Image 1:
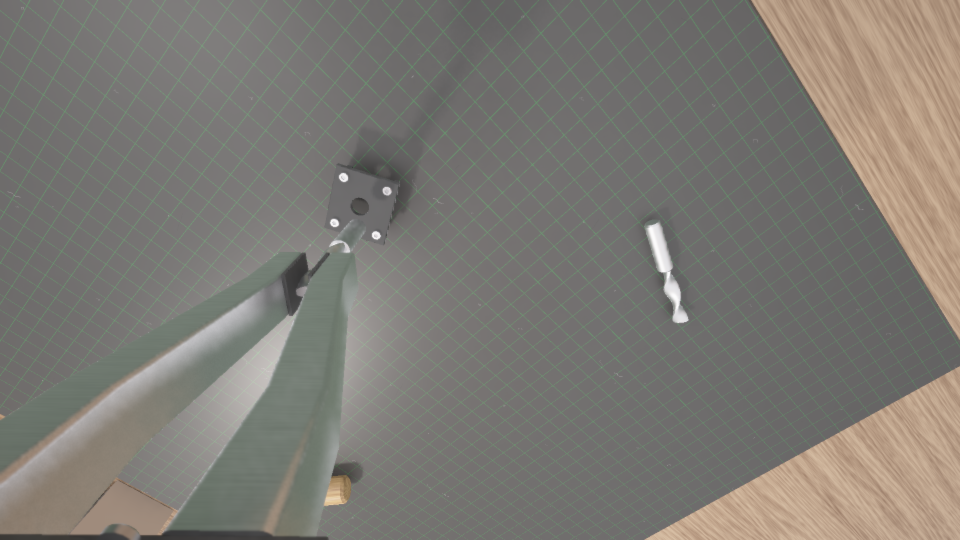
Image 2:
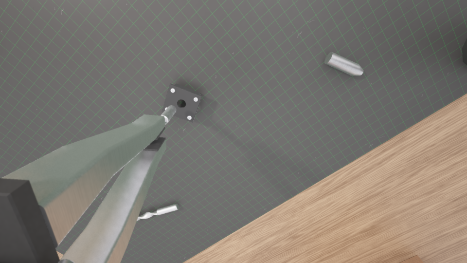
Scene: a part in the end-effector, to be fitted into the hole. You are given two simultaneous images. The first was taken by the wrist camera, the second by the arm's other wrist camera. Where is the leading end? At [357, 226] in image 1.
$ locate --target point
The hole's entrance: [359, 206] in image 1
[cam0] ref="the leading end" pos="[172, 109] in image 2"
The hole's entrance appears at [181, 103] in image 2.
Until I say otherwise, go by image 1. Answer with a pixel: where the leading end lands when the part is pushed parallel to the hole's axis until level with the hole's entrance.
[364, 218]

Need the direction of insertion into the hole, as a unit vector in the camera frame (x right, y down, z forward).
[0.00, -0.42, 0.91]

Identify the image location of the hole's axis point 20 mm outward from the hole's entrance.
[350, 217]

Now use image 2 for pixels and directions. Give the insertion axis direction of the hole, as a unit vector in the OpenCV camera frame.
[0.00, -0.42, 0.91]

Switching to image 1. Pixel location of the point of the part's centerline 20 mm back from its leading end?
[347, 239]

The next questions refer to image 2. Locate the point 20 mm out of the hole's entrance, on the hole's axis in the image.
[177, 109]

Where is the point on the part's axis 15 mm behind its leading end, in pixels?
[168, 113]

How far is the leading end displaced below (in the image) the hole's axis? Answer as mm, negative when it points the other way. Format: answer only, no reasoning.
1

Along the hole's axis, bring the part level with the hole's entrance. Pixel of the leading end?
[175, 104]

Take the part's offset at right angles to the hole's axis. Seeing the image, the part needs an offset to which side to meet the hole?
The right

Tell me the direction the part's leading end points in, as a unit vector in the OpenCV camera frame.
[0.00, -0.42, 0.91]
